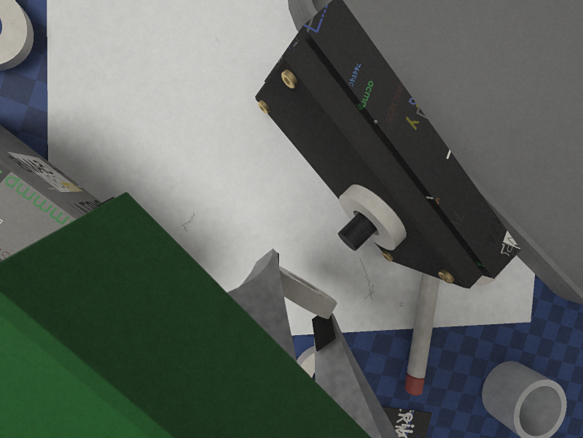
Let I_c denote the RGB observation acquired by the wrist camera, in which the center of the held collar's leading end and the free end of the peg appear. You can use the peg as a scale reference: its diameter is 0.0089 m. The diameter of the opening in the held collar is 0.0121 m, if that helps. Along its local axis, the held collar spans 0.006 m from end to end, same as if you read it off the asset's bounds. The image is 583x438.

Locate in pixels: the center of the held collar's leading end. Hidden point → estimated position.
[303, 281]
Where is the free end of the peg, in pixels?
[346, 241]
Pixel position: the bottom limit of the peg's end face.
[355, 250]
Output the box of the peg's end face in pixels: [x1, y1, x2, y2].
[337, 232, 356, 250]
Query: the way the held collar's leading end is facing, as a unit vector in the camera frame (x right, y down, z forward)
[0.50, -0.86, 0.05]
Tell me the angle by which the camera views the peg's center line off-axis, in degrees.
79 deg
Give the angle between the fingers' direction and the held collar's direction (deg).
73 deg
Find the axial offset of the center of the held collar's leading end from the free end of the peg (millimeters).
21 mm
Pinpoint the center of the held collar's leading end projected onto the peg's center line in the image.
[304, 283]
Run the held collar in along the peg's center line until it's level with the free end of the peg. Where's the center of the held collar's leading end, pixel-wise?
[346, 238]
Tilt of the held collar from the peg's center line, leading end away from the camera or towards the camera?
Towards
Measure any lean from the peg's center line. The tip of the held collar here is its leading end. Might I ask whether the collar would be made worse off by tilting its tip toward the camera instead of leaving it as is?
Yes
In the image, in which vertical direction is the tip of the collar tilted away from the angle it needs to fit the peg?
Up
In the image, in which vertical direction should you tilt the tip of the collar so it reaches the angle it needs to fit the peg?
Down
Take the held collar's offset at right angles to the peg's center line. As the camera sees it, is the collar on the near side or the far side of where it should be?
the near side
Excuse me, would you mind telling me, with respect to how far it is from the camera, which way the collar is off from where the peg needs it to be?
Too near the camera
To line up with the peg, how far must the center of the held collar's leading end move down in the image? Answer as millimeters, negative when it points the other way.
1
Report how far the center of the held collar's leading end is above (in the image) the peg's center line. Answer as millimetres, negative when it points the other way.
1
